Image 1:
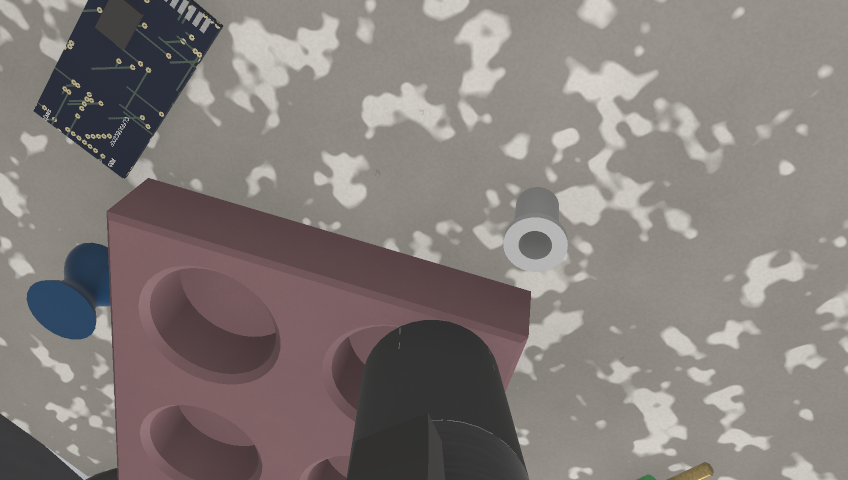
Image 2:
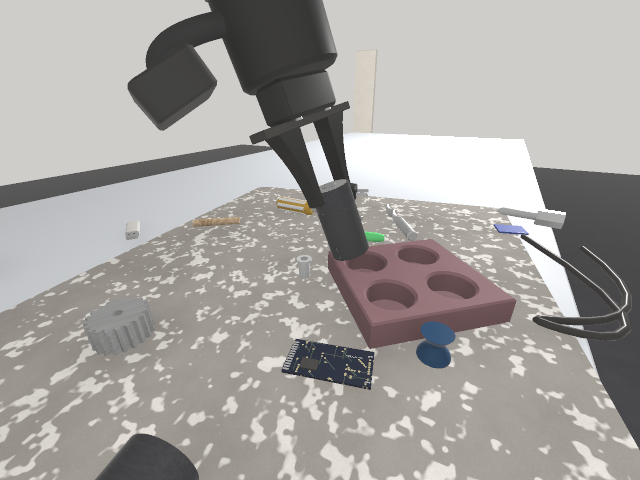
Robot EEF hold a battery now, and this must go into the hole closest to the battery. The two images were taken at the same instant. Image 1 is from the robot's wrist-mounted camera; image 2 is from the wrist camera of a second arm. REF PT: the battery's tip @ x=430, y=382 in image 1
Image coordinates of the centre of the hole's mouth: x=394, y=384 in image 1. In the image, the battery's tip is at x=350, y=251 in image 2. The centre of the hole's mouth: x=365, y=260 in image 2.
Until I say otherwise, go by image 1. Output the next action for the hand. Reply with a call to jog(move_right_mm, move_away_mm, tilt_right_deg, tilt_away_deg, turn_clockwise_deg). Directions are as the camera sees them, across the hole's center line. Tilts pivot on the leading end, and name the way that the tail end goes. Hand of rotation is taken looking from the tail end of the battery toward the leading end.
jog(-8.6, 10.4, -7, 17, 0)
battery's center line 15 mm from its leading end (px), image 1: x=432, y=416
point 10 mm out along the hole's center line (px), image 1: x=385, y=412
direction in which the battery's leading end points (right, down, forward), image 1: [-0.02, -0.27, 0.96]
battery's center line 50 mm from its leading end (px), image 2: x=333, y=198
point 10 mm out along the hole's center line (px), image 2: x=365, y=250
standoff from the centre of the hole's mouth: 7 mm
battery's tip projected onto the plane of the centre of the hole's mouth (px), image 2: x=350, y=257
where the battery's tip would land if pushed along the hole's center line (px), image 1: x=435, y=364
